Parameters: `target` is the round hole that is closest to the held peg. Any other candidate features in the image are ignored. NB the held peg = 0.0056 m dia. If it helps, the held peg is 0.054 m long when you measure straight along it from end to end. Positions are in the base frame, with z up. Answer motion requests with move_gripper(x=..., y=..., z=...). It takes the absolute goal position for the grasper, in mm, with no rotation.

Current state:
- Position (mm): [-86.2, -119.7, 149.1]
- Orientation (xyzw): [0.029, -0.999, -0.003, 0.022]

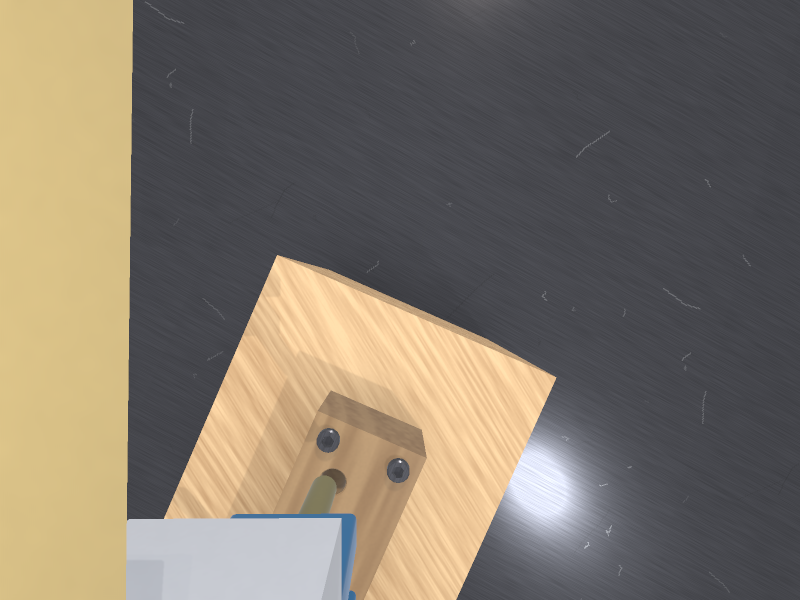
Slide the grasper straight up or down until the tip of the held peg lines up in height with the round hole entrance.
move_gripper(x=-86.2, y=-119.7, z=136.9)
